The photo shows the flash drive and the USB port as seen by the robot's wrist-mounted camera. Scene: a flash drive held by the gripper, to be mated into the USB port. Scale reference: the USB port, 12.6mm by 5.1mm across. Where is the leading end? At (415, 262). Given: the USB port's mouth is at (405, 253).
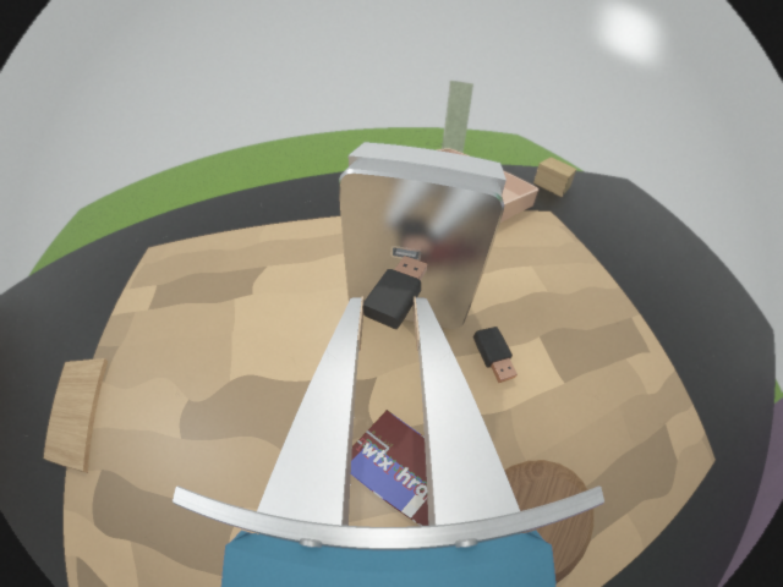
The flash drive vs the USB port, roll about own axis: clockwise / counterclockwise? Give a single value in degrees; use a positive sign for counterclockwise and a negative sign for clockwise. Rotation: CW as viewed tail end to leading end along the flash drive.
+3
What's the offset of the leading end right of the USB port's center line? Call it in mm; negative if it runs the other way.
+5.7
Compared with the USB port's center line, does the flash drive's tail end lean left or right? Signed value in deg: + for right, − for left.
-14
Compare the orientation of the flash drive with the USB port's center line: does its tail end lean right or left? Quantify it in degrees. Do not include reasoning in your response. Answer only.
14° left
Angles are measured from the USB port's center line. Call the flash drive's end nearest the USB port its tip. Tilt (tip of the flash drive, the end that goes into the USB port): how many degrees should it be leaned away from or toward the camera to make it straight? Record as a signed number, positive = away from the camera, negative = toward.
8°
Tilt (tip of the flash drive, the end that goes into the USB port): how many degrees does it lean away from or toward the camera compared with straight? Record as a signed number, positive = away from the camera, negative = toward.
-8°
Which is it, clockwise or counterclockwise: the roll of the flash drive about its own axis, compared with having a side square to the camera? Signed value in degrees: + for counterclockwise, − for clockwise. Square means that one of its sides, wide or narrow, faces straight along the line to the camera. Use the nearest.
+21
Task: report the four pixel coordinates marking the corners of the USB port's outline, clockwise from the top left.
(393, 247), (419, 251), (418, 260), (392, 255)
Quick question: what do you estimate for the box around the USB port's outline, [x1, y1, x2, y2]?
[392, 247, 419, 260]
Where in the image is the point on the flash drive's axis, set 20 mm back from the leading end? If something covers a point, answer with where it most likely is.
(396, 292)
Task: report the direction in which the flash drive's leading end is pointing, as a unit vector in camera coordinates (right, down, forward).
[0.47, -0.69, 0.55]
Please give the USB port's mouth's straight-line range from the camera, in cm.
13.3 cm
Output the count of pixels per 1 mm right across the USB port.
2.1
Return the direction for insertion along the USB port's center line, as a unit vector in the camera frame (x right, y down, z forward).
[0.23, -0.70, 0.68]
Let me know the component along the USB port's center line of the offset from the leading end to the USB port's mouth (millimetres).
3.4
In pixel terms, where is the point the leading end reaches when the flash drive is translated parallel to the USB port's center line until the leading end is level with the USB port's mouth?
(416, 258)
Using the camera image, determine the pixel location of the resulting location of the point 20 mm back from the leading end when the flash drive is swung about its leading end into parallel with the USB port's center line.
(407, 292)
